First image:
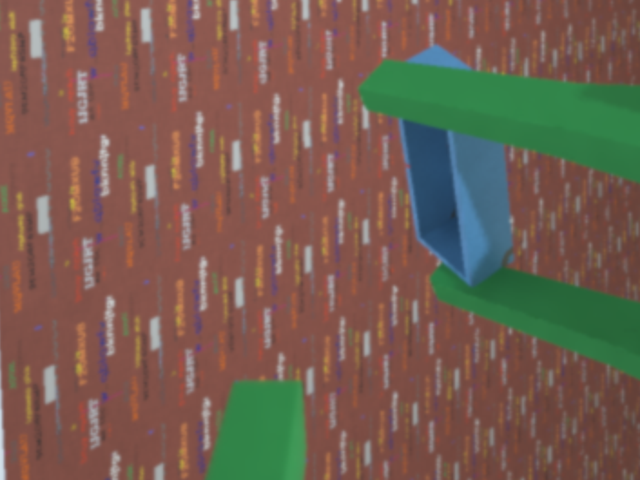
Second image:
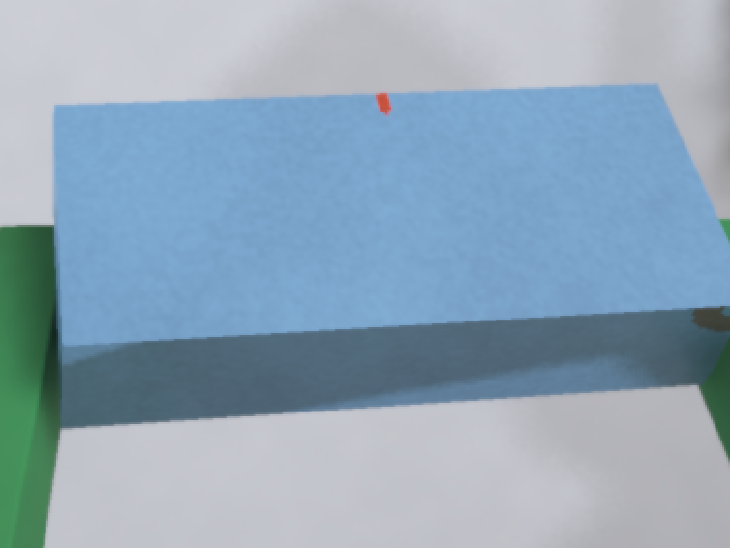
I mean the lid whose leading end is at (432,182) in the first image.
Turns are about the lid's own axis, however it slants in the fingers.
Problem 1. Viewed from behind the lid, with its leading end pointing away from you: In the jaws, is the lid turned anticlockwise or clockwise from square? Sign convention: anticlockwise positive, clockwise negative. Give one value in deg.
7
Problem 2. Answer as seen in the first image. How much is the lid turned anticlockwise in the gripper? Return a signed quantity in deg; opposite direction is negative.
-7
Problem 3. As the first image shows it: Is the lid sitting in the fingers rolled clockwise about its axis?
Yes
